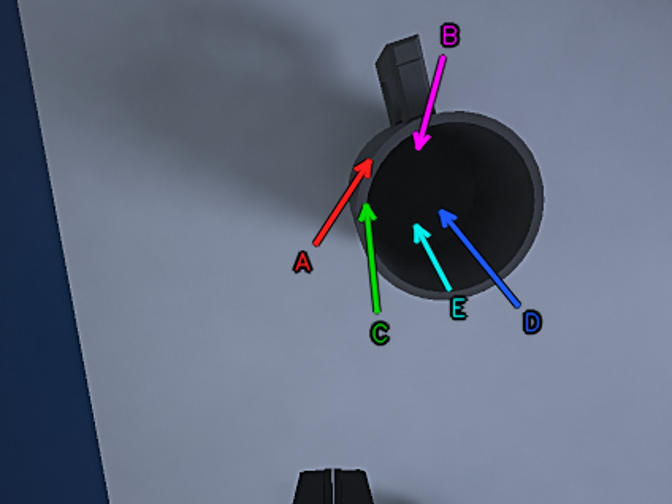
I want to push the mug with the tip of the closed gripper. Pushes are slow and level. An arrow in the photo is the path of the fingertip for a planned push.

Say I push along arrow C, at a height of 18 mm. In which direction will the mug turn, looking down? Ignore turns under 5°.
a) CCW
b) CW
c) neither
b
